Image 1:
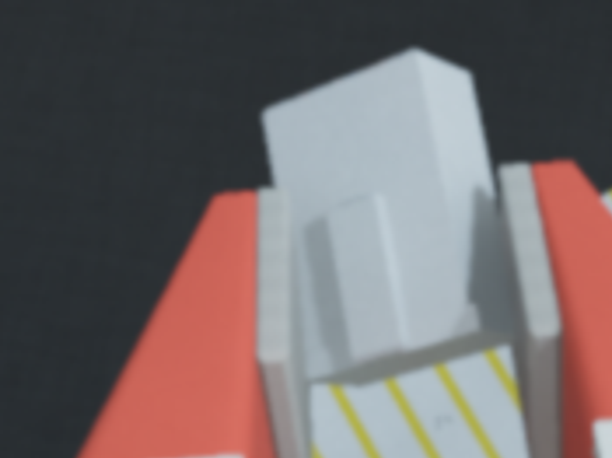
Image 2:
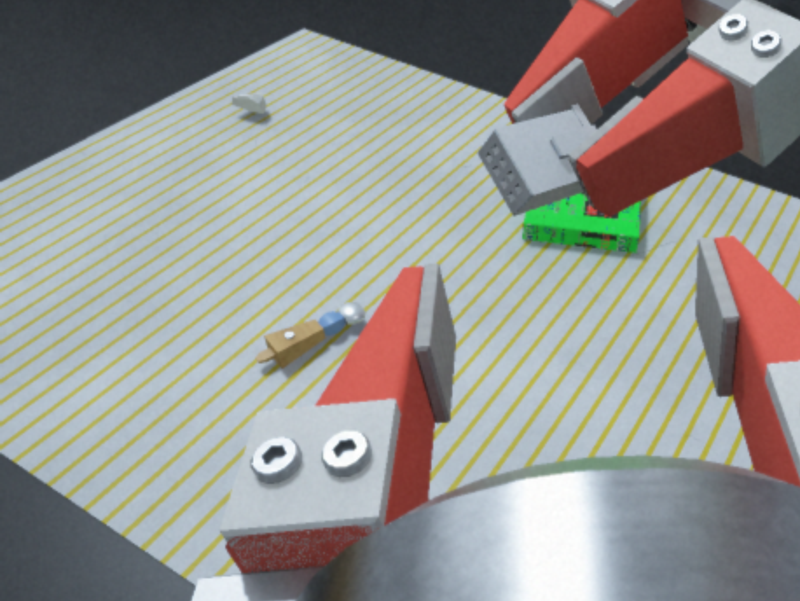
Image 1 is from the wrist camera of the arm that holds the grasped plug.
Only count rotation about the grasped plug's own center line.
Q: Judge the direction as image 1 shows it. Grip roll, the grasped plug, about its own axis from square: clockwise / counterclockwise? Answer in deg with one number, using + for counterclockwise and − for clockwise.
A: 31
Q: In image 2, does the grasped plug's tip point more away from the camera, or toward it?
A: toward
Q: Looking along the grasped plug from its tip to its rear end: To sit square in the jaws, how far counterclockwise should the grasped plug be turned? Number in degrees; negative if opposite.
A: 31
